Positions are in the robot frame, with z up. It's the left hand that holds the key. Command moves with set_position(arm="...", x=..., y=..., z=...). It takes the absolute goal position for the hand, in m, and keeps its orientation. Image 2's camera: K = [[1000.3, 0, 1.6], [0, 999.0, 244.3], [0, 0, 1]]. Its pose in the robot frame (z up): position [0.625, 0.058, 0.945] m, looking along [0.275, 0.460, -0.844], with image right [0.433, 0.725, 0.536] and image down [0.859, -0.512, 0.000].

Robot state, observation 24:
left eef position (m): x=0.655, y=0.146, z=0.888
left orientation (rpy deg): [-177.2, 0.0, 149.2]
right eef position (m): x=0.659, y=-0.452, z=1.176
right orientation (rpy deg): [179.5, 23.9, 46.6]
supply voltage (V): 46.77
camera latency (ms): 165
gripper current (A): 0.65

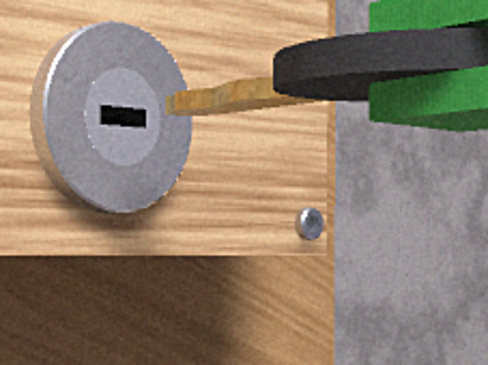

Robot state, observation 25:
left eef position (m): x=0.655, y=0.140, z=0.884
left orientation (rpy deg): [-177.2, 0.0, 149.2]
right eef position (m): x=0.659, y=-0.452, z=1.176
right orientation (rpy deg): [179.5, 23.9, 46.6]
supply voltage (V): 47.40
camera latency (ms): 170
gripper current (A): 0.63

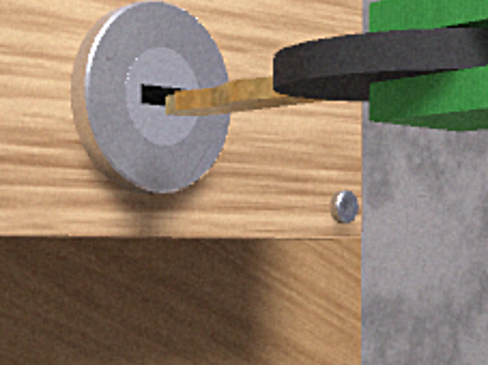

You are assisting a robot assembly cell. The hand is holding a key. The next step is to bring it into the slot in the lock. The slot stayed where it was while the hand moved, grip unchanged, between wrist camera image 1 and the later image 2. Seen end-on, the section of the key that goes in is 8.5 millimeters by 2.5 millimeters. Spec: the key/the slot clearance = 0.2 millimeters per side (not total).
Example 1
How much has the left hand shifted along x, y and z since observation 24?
x=0.000, y=-0.006, z=-0.004
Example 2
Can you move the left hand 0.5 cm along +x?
set_position(arm="left", x=0.660, y=0.140, z=0.884)
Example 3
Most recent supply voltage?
47.40 V
